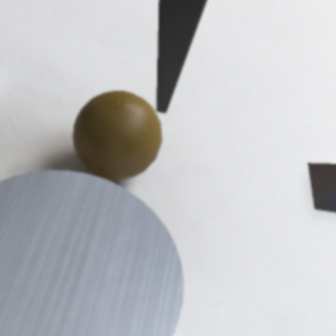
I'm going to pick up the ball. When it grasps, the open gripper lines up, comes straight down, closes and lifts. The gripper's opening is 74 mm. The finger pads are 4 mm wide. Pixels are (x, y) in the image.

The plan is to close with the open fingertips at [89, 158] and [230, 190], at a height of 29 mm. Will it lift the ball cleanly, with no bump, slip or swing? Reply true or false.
false
